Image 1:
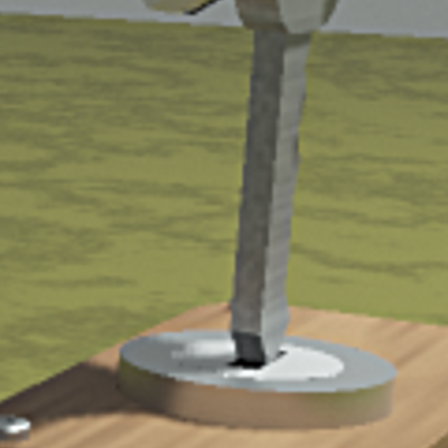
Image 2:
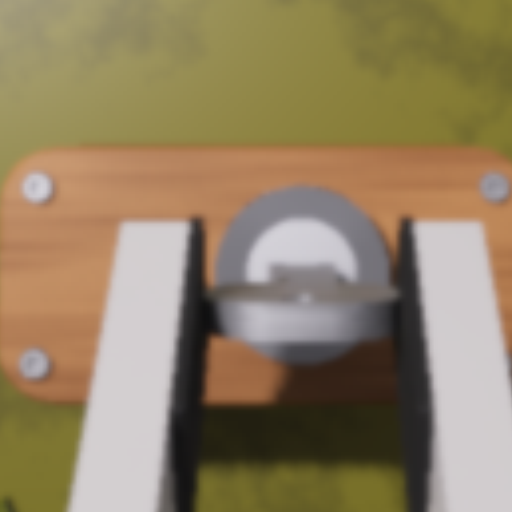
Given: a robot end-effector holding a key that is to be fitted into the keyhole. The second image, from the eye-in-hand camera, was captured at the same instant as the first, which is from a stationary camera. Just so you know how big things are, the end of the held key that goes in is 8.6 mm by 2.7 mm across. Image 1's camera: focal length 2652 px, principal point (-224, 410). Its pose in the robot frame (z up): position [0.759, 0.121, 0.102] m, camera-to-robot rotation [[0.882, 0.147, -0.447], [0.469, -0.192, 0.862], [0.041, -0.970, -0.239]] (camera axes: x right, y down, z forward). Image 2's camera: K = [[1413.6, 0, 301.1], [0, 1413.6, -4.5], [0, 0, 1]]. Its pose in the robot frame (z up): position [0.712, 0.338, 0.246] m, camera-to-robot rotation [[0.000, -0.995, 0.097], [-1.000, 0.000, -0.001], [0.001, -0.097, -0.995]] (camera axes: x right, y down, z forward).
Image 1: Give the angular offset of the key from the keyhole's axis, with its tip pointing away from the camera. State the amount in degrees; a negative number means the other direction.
0
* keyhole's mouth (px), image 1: (257, 359)
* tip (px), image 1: (257, 357)
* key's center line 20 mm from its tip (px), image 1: (278, 126)
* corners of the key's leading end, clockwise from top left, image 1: (237, 358), (247, 353), (277, 357), (268, 362)
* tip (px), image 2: (301, 274)
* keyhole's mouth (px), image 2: (301, 274)
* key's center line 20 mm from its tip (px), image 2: (301, 290)
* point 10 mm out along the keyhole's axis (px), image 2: (301, 282)
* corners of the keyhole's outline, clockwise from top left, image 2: (268, 263), (334, 263), (334, 285), (268, 285)
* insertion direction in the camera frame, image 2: [0.00, 0.10, 1.00]
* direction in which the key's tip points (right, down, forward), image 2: [0.00, 0.10, 1.00]
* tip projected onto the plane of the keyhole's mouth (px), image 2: (301, 274)
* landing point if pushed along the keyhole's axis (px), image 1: (257, 359)
